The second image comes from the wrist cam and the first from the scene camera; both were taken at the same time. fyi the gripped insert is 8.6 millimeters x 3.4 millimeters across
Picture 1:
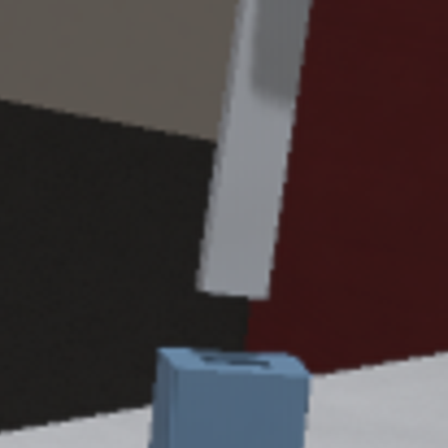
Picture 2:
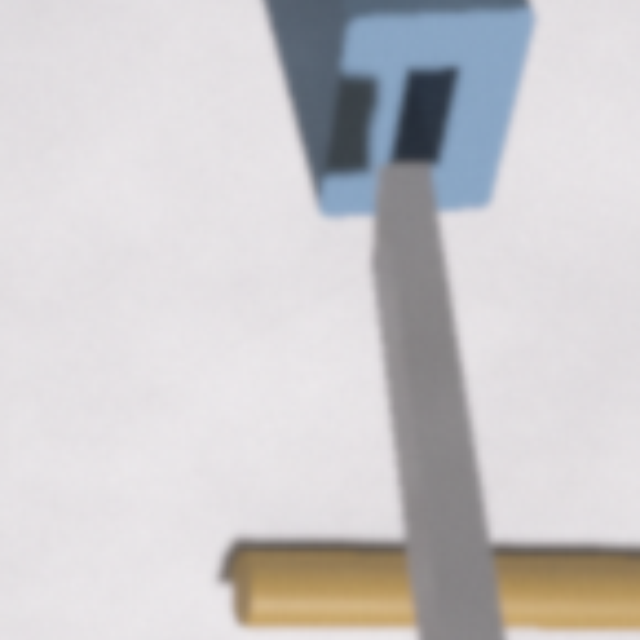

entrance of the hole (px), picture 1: [234, 361]
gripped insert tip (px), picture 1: [231, 294]
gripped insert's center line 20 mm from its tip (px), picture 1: [253, 145]
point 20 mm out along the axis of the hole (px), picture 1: [252, 214]
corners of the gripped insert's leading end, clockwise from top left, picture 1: [196, 289], [258, 296], [266, 299], [203, 291]
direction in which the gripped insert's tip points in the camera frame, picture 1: [-0.12, 0.99, 0.10]
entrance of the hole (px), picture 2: [423, 118]
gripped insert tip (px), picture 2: [399, 214]
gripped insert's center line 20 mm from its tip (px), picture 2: [430, 428]
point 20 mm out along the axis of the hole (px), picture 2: [490, 328]
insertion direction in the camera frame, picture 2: [-0.13, -0.79, 0.60]
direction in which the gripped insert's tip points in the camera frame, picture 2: [-0.01, -0.76, 0.65]
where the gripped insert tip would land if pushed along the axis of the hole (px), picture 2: [374, 129]
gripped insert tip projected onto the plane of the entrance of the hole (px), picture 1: [223, 356]

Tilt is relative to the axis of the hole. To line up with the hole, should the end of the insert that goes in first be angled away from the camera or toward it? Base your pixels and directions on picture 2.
toward

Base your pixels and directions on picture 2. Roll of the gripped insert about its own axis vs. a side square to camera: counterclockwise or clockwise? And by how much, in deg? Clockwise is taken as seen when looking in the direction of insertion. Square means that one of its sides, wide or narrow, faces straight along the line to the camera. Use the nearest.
clockwise, 10 degrees

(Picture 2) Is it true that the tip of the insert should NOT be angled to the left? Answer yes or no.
no

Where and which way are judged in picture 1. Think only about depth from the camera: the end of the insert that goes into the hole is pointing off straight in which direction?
Toward the camera

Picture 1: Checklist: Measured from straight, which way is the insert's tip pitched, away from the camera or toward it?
The tip is pitched 8° toward the camera.

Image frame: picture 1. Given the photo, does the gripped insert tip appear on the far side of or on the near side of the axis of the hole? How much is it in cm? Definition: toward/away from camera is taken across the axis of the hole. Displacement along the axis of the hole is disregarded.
far side, 0.3 cm

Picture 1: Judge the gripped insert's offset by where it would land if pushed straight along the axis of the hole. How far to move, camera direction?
3 mm toward the camera.
